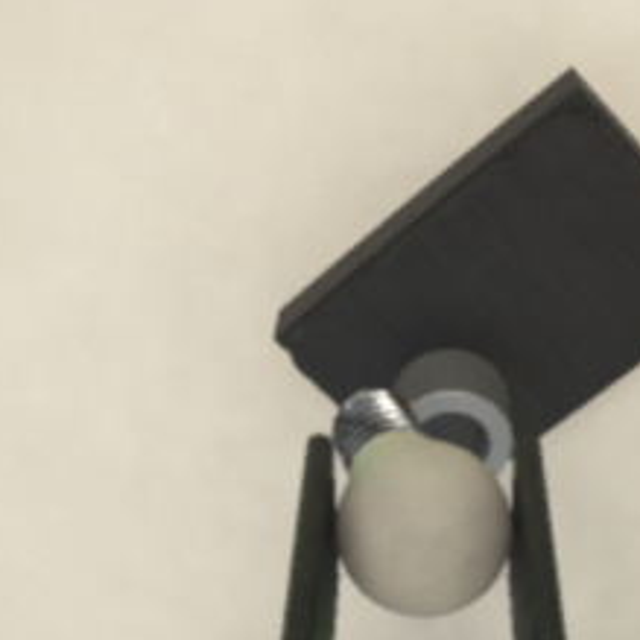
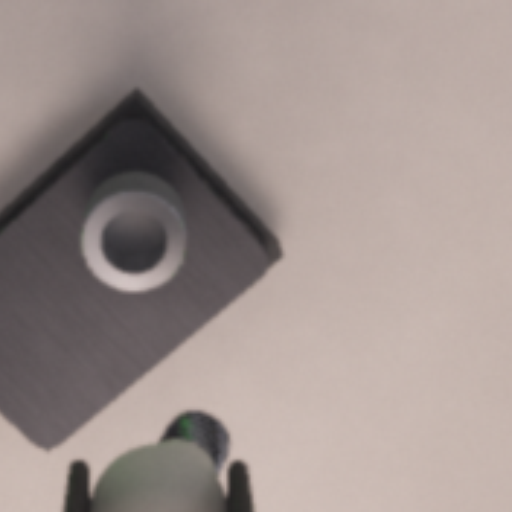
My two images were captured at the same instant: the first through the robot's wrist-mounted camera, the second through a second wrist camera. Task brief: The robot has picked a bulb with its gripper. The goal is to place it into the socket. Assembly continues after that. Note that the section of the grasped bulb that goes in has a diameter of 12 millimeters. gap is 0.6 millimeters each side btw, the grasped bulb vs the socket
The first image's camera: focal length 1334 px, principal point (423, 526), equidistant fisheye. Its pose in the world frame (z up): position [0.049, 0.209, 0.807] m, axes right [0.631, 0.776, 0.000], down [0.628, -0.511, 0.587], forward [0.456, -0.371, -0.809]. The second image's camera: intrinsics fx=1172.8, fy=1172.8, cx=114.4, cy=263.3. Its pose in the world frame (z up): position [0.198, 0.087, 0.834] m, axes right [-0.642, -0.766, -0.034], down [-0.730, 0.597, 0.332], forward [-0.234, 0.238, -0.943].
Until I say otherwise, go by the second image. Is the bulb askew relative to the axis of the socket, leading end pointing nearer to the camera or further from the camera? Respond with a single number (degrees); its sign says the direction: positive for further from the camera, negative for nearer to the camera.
0
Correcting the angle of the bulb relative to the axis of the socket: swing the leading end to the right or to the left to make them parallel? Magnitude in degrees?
left, 16°
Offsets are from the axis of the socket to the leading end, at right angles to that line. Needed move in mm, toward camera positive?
25.1 mm
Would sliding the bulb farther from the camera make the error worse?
Yes
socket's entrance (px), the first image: (451, 445)
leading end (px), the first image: (372, 424)
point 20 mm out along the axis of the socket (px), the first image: (453, 513)
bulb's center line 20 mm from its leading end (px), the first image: (411, 504)
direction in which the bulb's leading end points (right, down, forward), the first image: [-0.28, -0.56, 0.78]
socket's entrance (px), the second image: (133, 242)
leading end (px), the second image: (198, 439)
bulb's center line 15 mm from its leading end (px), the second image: (176, 481)
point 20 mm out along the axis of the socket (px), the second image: (131, 278)
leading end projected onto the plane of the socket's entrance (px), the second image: (193, 359)
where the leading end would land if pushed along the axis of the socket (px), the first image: (379, 313)
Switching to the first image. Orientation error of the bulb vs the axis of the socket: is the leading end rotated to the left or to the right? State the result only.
left
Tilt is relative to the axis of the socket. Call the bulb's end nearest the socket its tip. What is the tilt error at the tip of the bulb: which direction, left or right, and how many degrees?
Left, 16°
